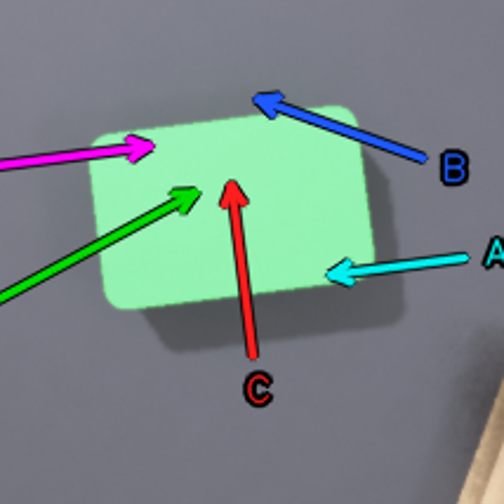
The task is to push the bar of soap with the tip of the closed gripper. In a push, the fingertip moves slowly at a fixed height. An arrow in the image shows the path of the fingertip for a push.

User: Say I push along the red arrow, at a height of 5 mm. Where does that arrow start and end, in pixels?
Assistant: From (253, 356) to (231, 185)

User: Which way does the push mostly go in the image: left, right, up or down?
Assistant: up

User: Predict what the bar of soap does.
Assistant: It slides along with almost no turn.
